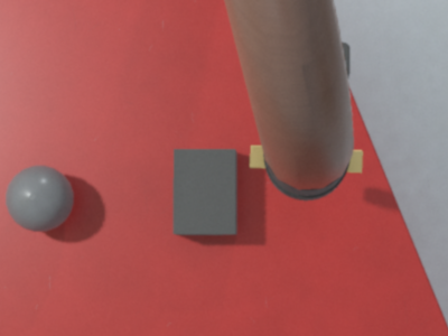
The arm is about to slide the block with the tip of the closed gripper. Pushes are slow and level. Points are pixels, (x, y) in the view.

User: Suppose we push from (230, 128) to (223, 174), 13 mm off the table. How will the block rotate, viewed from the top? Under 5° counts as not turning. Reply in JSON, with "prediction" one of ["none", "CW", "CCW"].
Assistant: {"prediction": "CW"}
